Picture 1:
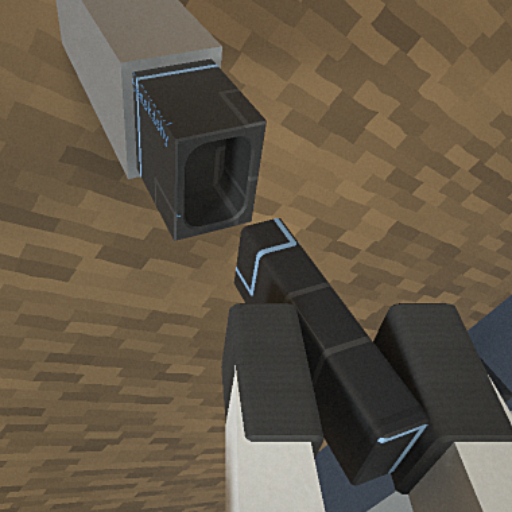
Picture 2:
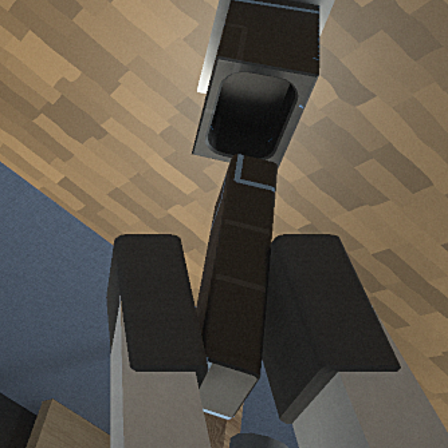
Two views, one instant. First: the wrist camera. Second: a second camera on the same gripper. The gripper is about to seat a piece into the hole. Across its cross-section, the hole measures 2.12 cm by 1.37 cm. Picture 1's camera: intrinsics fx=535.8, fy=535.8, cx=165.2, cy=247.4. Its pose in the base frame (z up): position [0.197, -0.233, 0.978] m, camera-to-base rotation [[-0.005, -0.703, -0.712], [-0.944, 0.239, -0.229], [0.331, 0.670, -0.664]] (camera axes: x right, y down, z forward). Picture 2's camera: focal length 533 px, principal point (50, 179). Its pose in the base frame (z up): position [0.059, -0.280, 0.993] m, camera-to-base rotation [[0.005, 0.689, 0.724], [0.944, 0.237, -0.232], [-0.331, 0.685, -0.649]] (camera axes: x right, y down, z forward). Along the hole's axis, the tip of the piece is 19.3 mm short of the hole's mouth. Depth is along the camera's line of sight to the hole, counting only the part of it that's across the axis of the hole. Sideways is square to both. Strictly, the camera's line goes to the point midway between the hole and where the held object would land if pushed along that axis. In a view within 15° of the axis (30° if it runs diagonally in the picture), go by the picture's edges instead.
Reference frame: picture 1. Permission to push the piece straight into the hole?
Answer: Yes. It's lined up and straight, so guide it straight in.
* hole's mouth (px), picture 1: (218, 186)
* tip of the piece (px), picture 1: (256, 251)
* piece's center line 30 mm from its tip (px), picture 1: (350, 396)
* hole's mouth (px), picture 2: (248, 119)
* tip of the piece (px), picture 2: (244, 186)
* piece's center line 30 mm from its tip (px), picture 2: (224, 332)
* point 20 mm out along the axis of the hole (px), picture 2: (238, 188)
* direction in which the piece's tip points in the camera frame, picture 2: [0.33, -0.68, 0.65]
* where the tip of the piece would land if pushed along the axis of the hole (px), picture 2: (253, 121)
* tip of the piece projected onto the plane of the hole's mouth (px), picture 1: (213, 187)
